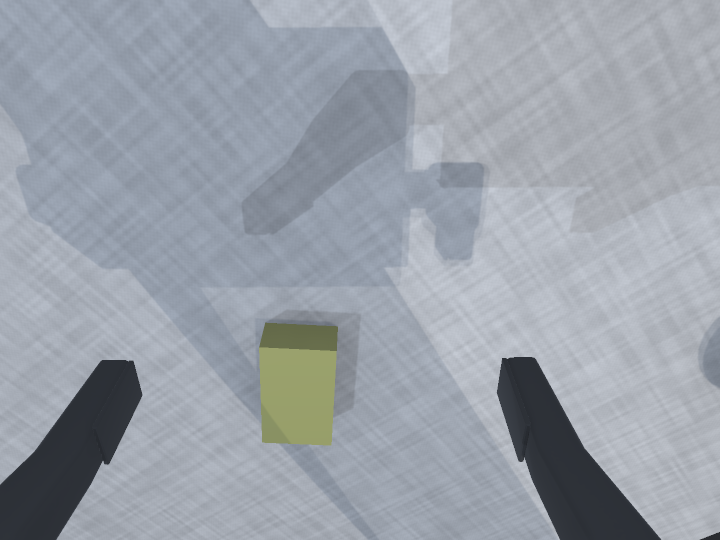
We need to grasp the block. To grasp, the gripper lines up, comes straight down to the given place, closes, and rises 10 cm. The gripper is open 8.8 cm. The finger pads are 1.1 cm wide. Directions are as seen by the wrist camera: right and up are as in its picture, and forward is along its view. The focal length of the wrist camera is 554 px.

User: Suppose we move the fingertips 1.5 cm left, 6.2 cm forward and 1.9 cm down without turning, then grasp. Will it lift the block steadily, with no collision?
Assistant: Yes
